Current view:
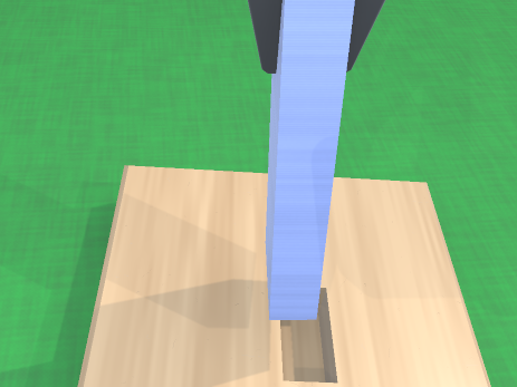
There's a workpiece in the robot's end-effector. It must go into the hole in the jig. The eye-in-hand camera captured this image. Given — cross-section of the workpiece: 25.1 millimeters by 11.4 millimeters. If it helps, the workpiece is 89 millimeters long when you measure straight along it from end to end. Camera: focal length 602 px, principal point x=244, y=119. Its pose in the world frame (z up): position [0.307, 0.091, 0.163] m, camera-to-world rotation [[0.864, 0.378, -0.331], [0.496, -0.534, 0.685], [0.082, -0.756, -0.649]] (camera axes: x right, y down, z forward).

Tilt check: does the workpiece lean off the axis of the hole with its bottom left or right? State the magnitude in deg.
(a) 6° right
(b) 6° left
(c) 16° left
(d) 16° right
a

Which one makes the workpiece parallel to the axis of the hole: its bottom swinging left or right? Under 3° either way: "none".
Left

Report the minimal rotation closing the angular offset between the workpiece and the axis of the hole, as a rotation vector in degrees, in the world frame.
[3, 7, 0]

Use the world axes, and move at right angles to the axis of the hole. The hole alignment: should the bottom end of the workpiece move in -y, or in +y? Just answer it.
-y

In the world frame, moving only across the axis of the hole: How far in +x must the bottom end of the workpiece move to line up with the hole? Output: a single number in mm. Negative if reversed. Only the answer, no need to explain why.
8

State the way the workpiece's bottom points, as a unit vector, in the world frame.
[0.11, -0.05, -0.99]

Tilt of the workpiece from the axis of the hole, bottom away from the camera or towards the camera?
Towards

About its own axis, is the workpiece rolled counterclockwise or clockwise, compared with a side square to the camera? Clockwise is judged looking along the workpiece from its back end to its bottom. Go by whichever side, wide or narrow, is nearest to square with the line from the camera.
Counterclockwise

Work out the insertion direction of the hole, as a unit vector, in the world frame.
[0.00, 0.00, -1.00]

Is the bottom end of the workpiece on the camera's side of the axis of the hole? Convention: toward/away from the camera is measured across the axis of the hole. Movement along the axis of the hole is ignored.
No

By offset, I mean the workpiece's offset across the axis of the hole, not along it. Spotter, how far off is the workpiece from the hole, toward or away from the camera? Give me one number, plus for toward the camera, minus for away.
-4 mm

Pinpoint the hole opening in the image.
x=306, y=331

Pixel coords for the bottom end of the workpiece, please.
x=289, y=280

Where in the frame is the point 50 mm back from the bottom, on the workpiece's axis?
x=300, y=121

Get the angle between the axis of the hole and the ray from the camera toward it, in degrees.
32°

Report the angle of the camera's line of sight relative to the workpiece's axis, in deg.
40°

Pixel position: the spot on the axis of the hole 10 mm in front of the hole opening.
x=312, y=310

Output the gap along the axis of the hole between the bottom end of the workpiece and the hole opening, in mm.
13 mm

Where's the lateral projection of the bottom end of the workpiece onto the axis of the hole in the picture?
x=314, y=302

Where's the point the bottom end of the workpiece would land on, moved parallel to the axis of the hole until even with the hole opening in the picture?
x=282, y=308

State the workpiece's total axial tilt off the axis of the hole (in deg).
7°
